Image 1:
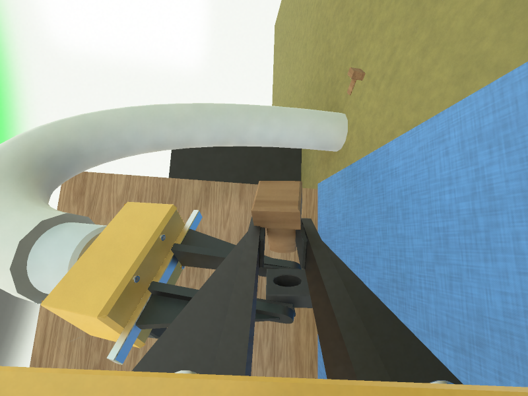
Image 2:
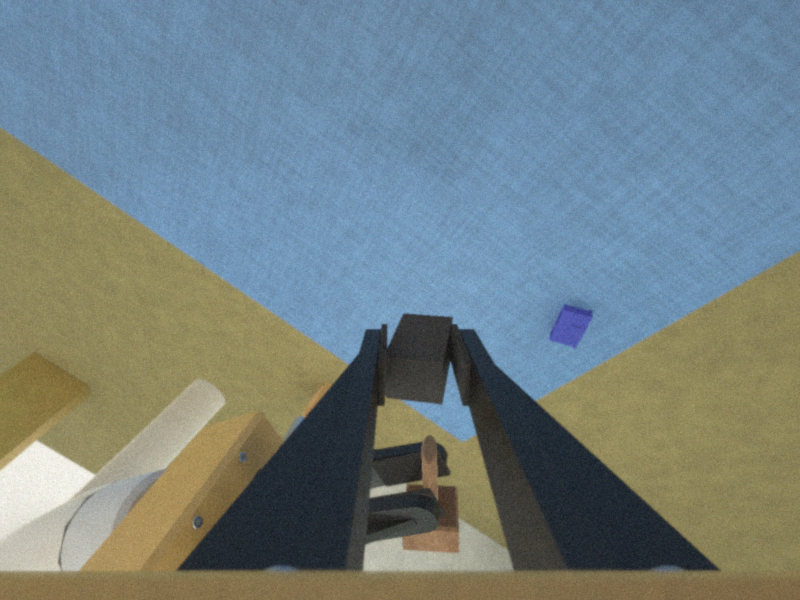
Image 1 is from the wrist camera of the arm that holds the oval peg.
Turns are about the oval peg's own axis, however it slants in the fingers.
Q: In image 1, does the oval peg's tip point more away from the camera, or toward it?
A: away

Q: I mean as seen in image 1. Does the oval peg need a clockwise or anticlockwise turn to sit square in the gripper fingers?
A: anticlockwise

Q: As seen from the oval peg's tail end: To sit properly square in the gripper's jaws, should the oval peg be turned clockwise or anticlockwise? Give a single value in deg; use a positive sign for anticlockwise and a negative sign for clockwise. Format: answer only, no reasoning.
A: 7
